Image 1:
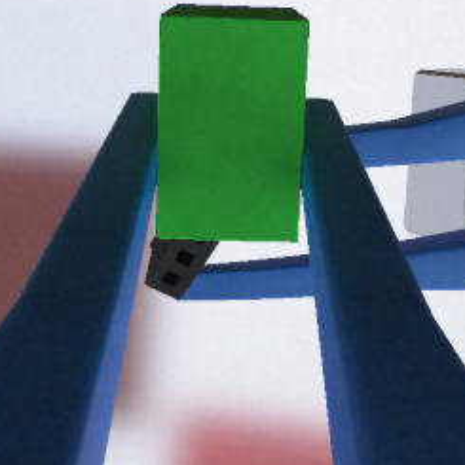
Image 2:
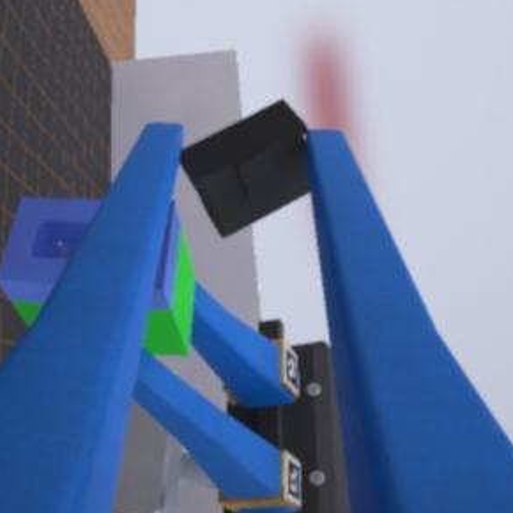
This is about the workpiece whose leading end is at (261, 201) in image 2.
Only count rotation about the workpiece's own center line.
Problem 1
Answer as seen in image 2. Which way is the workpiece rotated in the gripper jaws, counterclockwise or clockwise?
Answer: counterclockwise
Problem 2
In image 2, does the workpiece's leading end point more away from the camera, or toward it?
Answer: away
